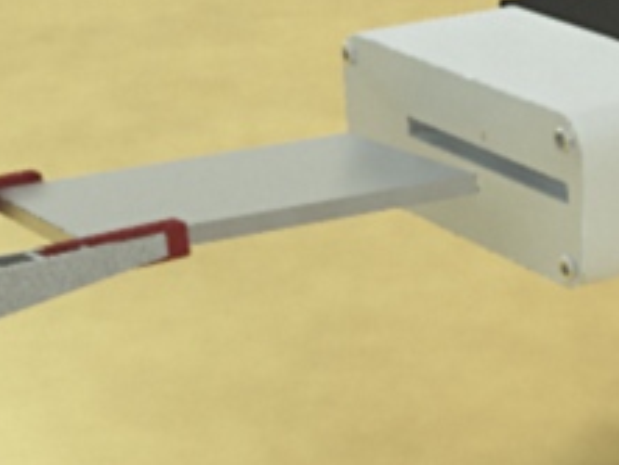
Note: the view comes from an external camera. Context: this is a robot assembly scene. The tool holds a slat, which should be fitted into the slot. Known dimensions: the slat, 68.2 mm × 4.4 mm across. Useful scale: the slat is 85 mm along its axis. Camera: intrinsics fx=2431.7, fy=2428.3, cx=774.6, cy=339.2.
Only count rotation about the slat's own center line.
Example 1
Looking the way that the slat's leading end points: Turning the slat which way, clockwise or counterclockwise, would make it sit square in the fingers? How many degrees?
0 deg
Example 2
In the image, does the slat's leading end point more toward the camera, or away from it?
away
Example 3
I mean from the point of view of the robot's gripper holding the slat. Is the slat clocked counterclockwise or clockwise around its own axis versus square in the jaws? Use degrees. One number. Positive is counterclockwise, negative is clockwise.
0
